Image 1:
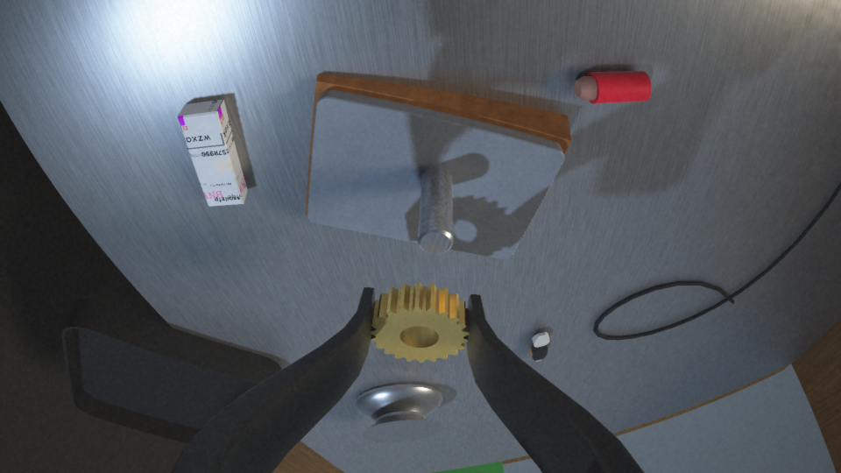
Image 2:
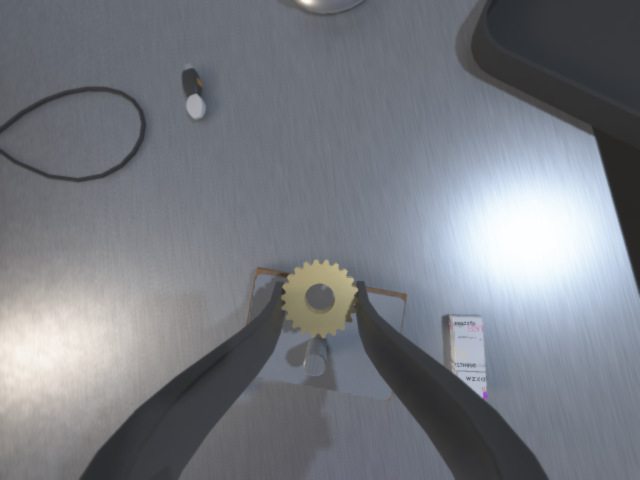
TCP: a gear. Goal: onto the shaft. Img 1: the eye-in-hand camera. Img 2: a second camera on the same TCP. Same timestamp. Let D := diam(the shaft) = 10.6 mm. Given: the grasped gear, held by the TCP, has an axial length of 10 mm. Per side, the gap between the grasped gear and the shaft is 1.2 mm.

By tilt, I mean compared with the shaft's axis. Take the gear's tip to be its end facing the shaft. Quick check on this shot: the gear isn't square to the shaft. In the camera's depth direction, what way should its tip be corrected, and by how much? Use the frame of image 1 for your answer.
Toward the camera, 2°
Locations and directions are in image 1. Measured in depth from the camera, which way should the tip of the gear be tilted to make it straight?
Toward the camera
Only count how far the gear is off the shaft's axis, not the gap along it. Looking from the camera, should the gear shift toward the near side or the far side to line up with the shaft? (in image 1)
Near side
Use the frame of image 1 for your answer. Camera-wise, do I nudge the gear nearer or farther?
nearer
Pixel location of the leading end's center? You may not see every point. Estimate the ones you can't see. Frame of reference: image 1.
(420, 313)
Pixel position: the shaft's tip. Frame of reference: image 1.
(435, 243)
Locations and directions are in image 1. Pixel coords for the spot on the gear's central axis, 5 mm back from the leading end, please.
(419, 325)
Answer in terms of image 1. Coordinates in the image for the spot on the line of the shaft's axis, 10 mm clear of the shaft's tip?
(434, 269)
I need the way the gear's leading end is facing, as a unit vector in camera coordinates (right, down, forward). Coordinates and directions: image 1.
[0.04, -0.68, 0.73]
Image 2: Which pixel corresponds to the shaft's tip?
(315, 364)
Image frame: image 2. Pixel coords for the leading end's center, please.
(320, 295)
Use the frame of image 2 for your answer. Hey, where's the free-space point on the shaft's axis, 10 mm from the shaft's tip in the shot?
(314, 372)
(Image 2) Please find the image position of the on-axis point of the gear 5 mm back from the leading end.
(319, 297)
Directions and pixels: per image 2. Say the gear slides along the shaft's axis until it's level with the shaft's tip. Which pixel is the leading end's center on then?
(320, 294)
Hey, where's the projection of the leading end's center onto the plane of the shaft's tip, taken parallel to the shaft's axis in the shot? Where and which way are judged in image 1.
(420, 305)
